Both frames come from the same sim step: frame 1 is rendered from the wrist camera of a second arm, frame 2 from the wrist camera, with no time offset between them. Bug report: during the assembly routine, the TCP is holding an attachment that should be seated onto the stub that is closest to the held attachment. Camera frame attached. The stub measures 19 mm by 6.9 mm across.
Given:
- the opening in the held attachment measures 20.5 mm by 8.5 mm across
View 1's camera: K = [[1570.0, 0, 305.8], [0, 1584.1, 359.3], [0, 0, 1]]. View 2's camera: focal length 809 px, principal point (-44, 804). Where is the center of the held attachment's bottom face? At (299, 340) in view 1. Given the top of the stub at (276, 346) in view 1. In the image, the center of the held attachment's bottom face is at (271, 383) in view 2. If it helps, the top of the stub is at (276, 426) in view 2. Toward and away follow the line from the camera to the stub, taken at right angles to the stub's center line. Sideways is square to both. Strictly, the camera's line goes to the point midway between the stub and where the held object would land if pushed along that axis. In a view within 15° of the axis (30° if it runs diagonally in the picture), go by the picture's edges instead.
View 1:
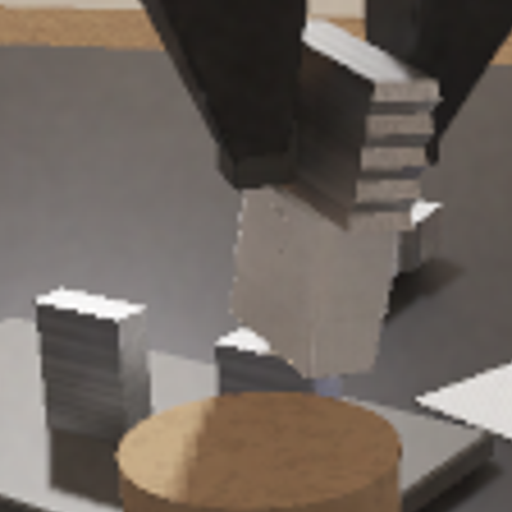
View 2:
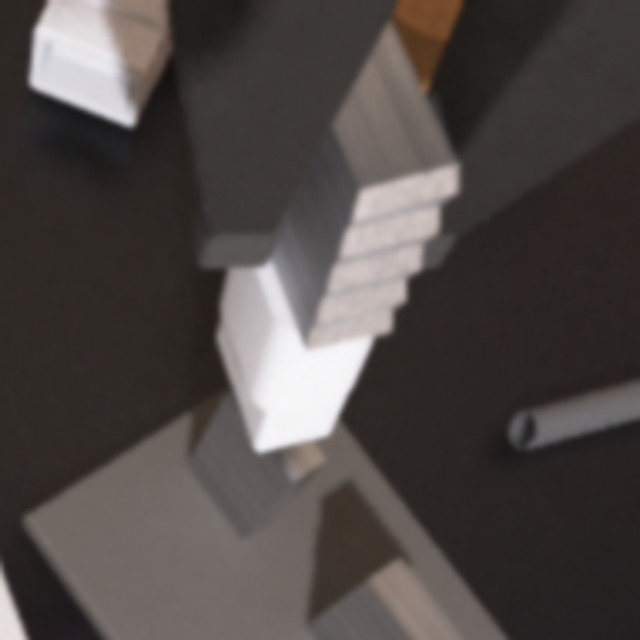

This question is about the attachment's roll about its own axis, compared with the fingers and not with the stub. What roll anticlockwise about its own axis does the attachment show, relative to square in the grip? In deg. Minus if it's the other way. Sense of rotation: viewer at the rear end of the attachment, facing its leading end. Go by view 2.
+9.8
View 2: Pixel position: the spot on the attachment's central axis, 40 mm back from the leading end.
(352, 132)
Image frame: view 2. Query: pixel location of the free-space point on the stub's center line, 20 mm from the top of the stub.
(332, 346)
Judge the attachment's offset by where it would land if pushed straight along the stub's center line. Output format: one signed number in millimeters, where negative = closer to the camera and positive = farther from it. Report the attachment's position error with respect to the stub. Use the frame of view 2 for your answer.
4.1
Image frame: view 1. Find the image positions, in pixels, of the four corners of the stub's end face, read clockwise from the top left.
(215, 342), (241, 329), (339, 350), (313, 364)
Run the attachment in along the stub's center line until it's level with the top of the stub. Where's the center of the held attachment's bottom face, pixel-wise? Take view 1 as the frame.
(299, 357)
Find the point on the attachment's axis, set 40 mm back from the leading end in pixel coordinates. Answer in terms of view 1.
(342, 84)
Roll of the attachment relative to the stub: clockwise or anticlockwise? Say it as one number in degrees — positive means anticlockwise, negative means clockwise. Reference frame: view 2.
-22.7
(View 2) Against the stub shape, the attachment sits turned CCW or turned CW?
CW
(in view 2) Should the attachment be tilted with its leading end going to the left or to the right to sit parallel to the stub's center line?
Left
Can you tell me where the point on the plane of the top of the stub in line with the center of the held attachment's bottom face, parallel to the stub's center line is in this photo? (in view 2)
(265, 393)
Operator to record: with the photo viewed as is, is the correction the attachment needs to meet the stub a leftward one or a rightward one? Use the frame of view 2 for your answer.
Rightward
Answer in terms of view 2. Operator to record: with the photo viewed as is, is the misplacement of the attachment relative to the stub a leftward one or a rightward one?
Leftward
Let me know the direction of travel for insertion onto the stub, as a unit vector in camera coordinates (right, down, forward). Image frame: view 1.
[0.03, 0.93, 0.36]
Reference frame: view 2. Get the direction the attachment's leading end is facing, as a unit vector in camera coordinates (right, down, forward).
[0.13, 0.25, 0.96]
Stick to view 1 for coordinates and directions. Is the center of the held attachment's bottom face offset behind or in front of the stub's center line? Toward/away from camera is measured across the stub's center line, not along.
In front
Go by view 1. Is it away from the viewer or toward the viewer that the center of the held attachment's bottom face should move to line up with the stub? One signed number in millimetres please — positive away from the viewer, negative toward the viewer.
+5.1
